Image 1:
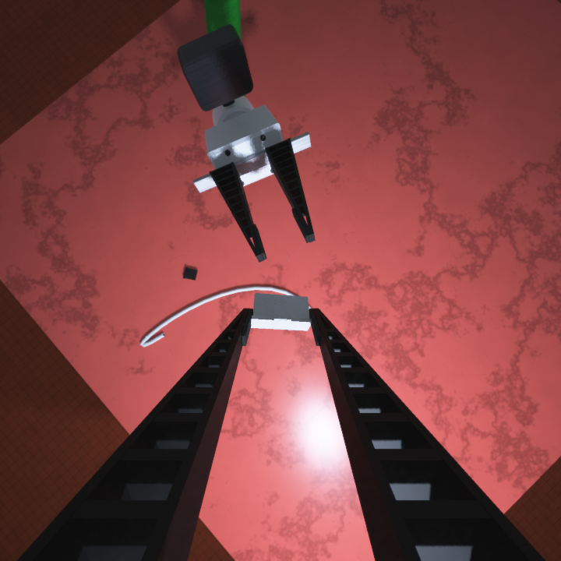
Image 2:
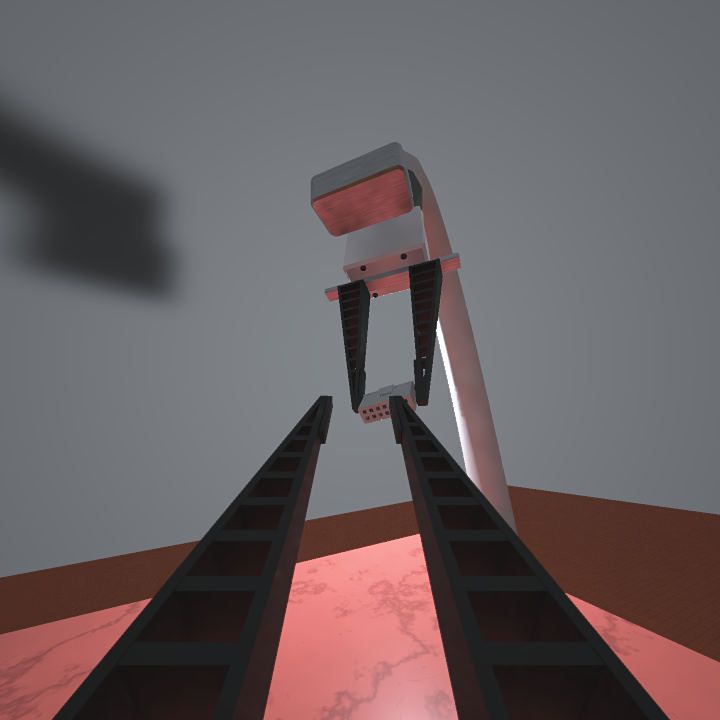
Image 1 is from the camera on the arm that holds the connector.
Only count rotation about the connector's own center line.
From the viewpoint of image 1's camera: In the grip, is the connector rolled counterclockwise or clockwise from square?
Clockwise
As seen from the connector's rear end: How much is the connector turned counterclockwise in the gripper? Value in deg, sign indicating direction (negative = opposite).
-9
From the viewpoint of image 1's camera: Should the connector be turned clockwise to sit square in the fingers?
No
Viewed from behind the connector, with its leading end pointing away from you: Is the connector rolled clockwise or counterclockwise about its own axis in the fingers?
Clockwise
